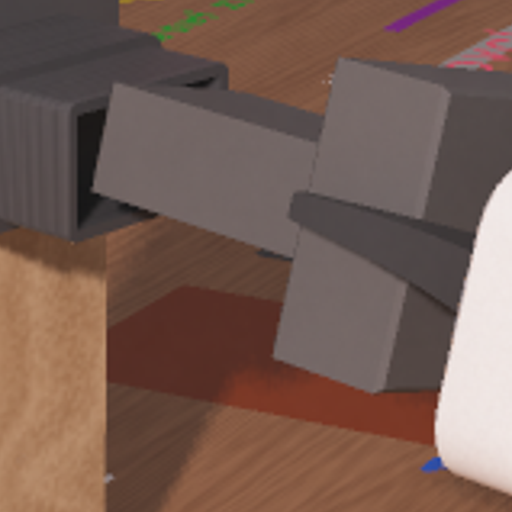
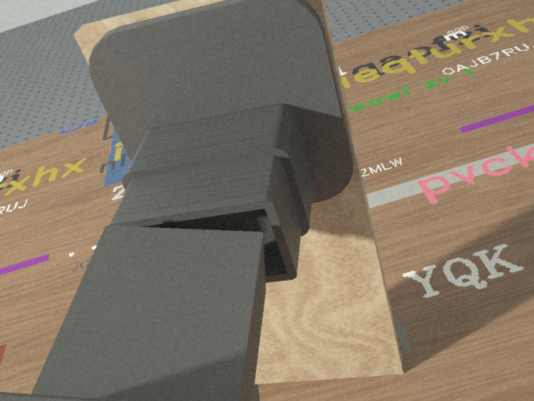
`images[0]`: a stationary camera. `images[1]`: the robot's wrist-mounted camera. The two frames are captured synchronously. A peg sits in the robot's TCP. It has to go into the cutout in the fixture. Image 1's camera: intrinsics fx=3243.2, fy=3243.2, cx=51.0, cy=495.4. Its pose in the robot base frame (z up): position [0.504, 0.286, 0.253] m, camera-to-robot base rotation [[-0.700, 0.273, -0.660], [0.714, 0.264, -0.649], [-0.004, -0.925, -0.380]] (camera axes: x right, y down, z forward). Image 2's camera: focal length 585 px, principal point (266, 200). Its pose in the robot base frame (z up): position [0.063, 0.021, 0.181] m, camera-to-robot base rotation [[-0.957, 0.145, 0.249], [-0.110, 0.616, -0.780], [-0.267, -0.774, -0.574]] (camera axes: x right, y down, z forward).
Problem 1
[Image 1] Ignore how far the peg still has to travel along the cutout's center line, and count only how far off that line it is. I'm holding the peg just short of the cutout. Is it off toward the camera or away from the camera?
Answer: It's off toward the camera.
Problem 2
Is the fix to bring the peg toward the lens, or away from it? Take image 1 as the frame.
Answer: Away from the lens, 2.3 mm.
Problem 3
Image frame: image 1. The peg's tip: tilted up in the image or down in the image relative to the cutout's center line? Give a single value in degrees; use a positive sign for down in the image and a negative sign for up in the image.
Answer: -2
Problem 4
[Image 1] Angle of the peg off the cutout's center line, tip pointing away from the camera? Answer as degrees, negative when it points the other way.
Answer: -1
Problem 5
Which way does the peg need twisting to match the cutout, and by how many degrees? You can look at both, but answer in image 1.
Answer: Counterclockwise, 14°
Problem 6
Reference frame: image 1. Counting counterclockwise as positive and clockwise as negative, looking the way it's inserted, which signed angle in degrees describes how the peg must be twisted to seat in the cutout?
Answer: 14°
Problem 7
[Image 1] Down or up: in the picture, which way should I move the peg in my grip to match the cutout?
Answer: down
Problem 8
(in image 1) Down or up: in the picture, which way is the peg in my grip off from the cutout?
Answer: up
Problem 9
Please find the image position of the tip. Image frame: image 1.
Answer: (163, 138)
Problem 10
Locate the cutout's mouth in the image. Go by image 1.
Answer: (150, 151)
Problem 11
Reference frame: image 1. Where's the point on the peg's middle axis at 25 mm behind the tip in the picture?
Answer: (277, 174)
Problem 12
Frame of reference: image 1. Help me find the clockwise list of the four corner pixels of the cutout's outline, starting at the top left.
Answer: (77, 115), (220, 75), (218, 186), (77, 230)
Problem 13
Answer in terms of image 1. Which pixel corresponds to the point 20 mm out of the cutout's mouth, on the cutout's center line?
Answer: (238, 175)
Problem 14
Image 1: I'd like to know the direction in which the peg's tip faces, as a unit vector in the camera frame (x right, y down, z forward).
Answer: [-0.72, -0.30, 0.63]
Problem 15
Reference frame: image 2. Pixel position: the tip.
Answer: (189, 255)
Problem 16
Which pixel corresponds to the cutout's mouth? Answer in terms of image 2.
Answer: (203, 252)
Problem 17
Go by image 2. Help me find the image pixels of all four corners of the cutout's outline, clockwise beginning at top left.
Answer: (117, 230), (264, 208), (287, 273), (150, 290)
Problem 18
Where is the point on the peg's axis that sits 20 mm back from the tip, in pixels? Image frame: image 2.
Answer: (169, 328)
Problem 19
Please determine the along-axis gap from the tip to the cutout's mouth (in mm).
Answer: 4.3
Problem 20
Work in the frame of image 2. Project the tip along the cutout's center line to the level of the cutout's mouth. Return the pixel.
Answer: (193, 242)
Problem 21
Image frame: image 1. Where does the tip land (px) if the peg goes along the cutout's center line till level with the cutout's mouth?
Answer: (145, 134)
